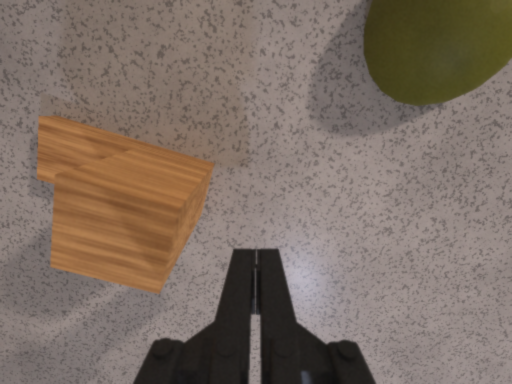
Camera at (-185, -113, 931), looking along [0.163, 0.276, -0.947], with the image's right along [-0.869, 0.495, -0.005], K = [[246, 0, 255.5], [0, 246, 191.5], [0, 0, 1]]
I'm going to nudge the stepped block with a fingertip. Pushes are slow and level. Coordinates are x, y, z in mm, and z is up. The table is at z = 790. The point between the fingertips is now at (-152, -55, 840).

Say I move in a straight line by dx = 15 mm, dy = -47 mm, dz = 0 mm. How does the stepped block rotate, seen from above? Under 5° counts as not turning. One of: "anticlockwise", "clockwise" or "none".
anticlockwise

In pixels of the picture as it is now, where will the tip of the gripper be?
(165, 197)

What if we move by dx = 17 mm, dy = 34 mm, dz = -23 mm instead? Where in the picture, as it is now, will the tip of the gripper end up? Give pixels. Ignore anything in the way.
(259, 300)

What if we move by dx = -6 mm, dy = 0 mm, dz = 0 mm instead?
(268, 264)

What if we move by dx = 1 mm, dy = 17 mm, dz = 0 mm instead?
(273, 298)

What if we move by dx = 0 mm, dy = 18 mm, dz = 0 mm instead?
(275, 298)

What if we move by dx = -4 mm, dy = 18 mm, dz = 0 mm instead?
(282, 295)

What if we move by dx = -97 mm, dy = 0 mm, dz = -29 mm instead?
(428, 150)

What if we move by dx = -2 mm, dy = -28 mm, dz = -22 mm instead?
(231, 198)
